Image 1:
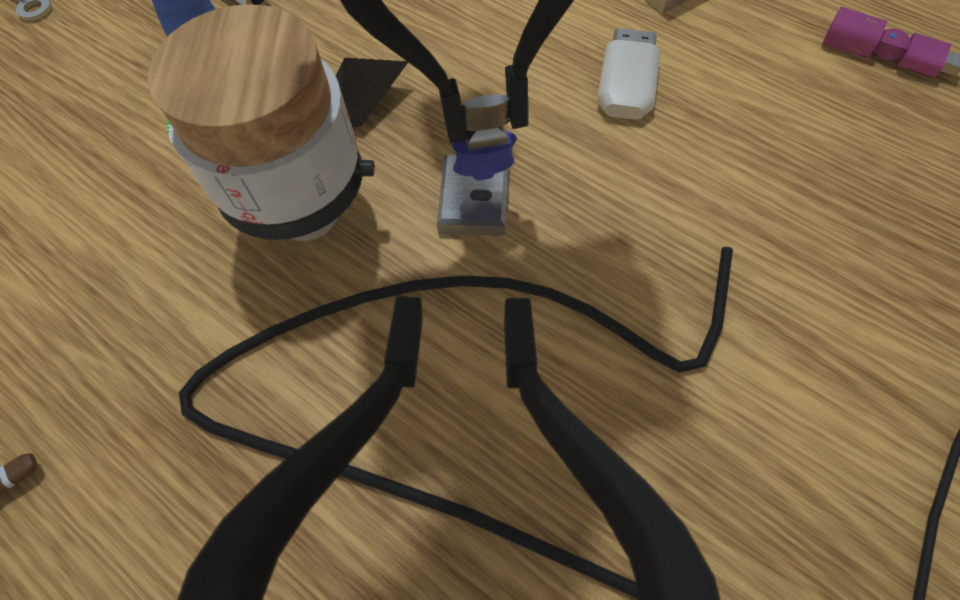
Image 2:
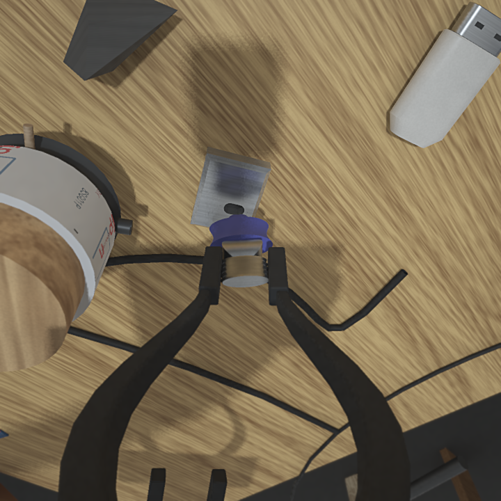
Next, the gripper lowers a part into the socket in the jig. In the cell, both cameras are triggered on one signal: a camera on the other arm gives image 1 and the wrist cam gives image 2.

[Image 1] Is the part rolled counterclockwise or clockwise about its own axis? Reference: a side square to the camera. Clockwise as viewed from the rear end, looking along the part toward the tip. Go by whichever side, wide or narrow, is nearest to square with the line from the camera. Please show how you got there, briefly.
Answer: Across its tip, its midline runs from [473, 176] to [493, 173]
Square to the camera, that would run from [472, 174] to [493, 175]
So it's rolled about 14° counterclockwise
=> Counterclockwise
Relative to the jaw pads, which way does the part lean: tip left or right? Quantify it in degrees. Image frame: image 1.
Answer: Left, 6°
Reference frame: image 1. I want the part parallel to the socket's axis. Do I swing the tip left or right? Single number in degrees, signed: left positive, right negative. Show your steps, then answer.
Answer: Tip at [483, 174]
30 mm back along its center line: [485, 121]
If it were straight, that would be at [481, 121]
The difference has a component of 4.4 px right
At about 2.81 px/mm, that's 4.4 / 2.81 = 1.6 mm
Its rear end leans asin(1.6 / 30) = 3° that way, so its tip points left
=> -3
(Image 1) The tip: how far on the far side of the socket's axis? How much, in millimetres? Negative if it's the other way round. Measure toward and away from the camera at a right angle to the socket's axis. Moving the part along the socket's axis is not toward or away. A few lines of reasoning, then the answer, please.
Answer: Image 1: tip at [483, 174], socket at [480, 195]
Image 2: tip at [238, 219], socket at [234, 209]
Let g be the gap along the axis, d the offset away from image 1's camera, and s the offset to the right in image 1
s ≈ 1.3 mm
In image 1 it looks 8.0 mm out along the axis: 0.59 g + 0.81 d = 8.0
In image 2 it looks 4.3 mm out along the axis: 0.52 g - 0.84 d + 0.15 s = 4.3
Solving: g = 11.0 mm, d = 1.9 mm
=> 1.9
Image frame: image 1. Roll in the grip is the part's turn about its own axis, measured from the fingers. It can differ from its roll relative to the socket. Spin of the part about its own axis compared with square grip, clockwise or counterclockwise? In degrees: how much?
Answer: 0°
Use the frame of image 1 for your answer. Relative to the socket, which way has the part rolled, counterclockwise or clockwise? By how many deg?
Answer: Counterclockwise, 16°
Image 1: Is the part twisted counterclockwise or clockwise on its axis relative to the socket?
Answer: Counterclockwise
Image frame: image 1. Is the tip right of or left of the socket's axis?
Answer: Right
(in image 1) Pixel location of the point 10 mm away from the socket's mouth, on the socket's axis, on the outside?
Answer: [480, 180]
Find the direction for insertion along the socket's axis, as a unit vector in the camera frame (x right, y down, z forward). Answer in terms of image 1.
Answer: [0.03, 0.45, 0.89]
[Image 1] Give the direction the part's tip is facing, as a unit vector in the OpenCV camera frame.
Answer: [-0.02, 0.46, 0.89]
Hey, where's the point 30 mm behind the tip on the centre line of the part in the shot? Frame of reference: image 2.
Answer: [243, 264]
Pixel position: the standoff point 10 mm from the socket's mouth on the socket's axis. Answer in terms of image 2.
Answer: [234, 221]
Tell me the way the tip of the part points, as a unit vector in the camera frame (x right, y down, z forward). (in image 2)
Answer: [-0.10, -0.60, 0.79]
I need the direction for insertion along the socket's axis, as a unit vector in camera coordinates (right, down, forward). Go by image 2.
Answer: [-0.05, -0.60, 0.80]
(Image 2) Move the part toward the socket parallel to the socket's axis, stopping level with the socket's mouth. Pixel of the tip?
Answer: [237, 206]
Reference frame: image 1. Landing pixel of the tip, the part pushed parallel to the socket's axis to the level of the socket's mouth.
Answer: [484, 191]
